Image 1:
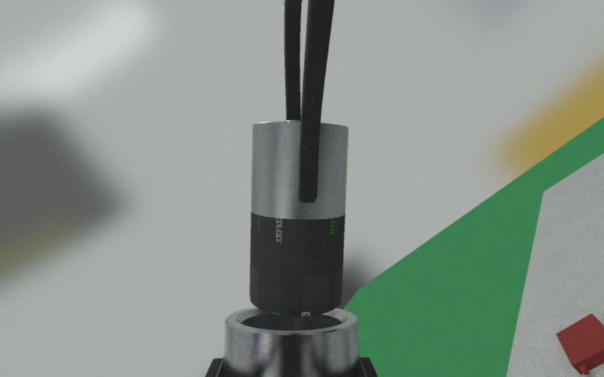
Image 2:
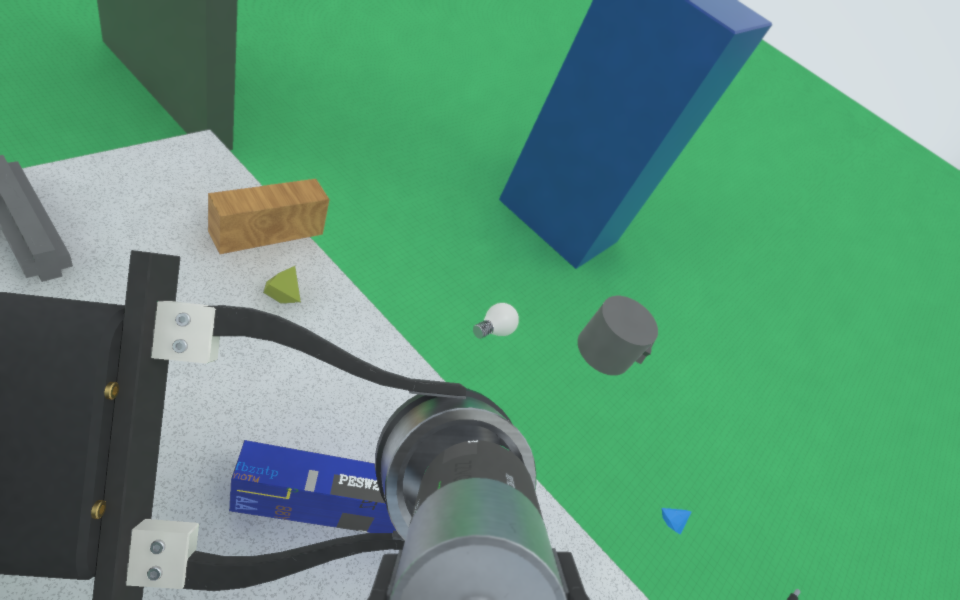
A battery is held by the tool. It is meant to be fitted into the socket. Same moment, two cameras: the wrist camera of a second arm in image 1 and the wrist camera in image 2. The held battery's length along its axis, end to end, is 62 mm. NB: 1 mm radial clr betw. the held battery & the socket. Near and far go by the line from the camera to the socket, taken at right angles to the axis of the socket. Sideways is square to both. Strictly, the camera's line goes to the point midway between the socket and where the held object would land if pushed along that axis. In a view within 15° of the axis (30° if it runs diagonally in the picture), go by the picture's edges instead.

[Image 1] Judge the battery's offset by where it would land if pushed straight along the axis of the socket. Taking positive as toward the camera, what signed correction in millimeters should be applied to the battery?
+3 mm
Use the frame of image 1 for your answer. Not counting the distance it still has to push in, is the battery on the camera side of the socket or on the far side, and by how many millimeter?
On the far side, 3 mm.
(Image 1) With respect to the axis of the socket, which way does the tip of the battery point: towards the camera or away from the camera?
Away
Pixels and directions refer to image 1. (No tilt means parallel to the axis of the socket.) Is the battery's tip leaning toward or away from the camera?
It's leaning away from the camera.
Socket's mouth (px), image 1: [291, 316]
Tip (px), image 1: [295, 297]
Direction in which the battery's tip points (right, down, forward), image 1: [-0.03, 1.00, 0.09]
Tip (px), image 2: [476, 497]
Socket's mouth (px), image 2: [463, 485]
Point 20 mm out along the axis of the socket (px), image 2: [478, 512]
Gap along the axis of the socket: 6 mm
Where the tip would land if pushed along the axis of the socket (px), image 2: [472, 489]
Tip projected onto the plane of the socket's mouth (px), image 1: [295, 314]
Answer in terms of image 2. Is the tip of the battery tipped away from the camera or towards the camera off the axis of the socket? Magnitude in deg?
7° away
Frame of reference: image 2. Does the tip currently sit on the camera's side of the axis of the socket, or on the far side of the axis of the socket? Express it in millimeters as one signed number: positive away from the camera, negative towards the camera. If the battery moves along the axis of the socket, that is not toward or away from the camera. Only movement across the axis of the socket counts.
+3
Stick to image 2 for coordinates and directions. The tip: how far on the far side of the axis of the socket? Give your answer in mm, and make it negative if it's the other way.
+3
